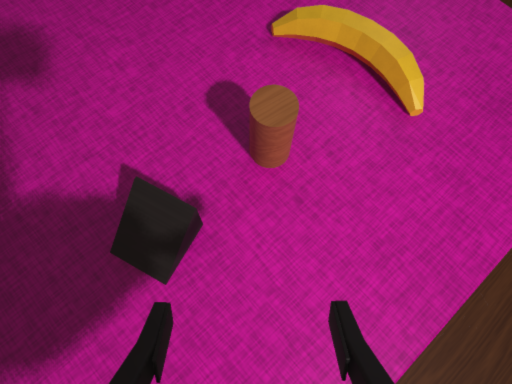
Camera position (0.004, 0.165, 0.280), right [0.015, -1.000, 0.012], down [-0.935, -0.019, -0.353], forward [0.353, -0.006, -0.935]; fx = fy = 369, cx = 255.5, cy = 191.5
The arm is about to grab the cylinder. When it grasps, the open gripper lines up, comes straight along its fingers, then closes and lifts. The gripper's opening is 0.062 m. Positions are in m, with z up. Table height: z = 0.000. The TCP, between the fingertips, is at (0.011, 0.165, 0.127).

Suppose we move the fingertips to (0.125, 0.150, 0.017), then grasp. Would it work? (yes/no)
no

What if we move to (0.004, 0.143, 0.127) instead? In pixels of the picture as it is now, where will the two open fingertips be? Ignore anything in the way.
(227, 333) and (387, 331)

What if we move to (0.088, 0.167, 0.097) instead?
(193, 167) and (306, 167)

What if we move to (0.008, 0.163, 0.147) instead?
(167, 320) and (348, 318)

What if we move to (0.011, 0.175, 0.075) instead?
(173, 316) and (291, 315)

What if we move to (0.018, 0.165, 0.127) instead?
(173, 294) and (328, 292)

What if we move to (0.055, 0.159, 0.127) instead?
(195, 208) and (337, 207)
